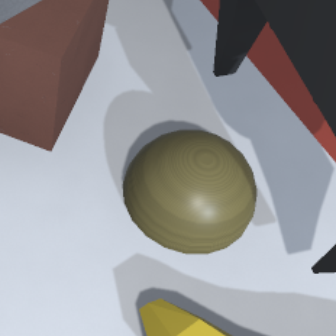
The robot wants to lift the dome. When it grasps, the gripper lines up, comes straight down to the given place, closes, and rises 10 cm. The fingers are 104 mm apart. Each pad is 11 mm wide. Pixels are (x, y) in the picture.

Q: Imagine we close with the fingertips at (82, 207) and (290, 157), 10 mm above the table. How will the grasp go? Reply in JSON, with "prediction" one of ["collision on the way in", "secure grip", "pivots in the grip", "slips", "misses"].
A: {"prediction": "secure grip"}
